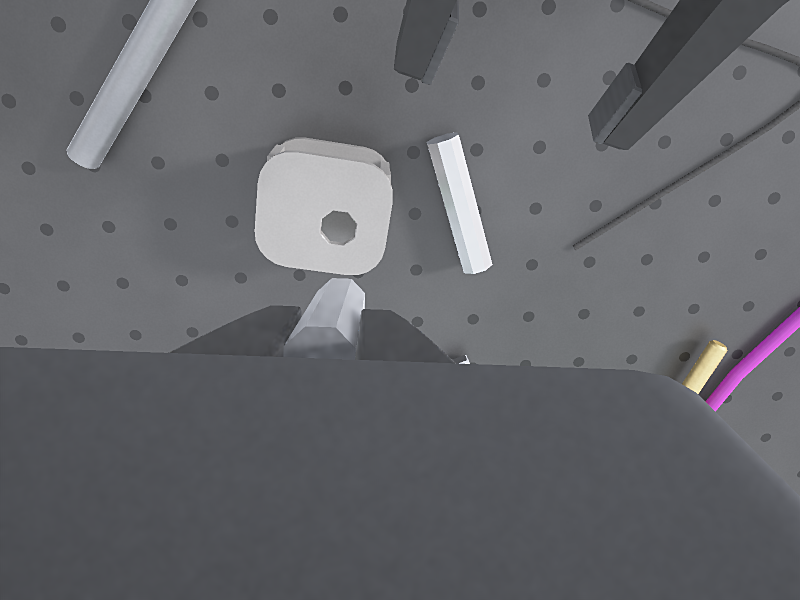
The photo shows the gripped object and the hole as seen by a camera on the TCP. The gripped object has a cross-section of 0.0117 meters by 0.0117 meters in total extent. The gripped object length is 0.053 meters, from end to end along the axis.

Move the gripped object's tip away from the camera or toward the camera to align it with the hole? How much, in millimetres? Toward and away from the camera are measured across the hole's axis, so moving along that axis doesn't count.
3.1 mm away

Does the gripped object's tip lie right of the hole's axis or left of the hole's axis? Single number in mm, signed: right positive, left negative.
3.9

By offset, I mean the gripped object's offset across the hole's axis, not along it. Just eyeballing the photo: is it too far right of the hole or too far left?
It's too far right.

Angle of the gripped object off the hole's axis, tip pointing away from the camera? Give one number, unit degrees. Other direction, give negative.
14.2

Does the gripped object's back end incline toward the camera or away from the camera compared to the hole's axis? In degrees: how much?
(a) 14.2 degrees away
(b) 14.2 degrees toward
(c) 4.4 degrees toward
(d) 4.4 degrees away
b
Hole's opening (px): [338, 228]
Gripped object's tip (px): [341, 301]
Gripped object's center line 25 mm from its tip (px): [333, 324]
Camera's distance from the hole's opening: 21.2 cm
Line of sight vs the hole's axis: 18.5 degrees
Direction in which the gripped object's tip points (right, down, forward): [-0.03, -0.18, 0.98]
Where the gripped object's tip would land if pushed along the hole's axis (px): [350, 221]
